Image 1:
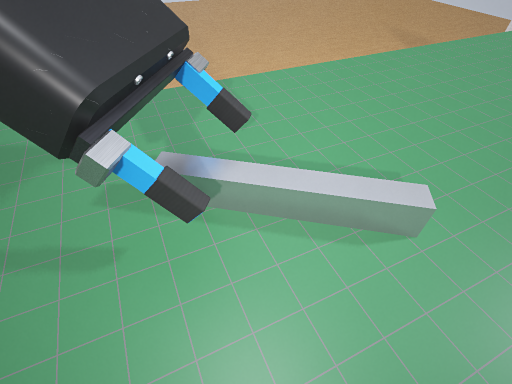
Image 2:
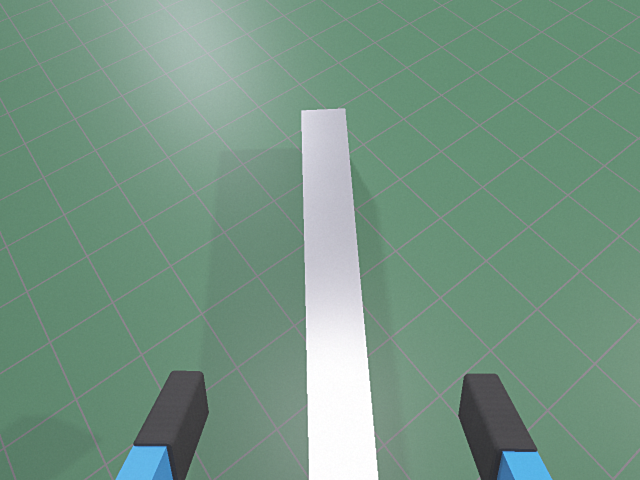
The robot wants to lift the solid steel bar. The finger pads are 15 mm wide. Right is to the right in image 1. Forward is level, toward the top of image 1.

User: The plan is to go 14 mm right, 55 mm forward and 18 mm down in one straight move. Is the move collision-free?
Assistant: No
